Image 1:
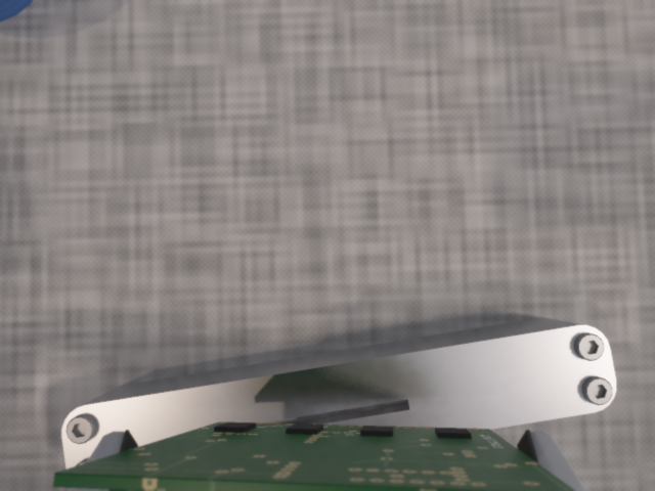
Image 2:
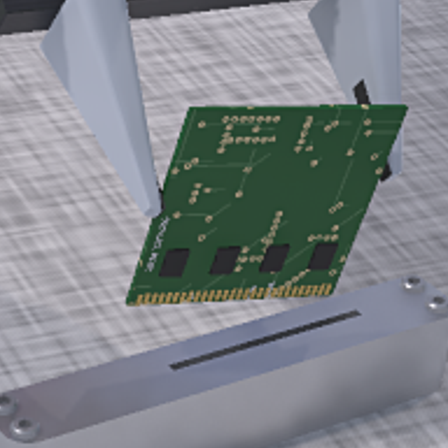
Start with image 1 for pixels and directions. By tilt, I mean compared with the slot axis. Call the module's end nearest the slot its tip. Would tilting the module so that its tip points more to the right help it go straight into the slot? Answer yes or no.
no
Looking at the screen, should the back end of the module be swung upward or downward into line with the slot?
downward
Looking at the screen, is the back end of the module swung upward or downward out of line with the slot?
upward
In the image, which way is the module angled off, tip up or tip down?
Tip down
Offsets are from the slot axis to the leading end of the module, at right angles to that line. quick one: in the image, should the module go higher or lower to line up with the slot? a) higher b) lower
b
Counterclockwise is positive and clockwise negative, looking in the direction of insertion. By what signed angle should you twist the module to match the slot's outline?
+9°
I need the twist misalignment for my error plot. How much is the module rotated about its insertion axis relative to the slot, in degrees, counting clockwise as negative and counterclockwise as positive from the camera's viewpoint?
-9°
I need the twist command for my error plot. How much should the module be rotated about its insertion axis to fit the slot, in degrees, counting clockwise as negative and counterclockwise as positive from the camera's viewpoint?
9°
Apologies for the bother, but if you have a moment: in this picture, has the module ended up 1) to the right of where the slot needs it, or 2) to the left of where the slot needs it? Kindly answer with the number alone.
1
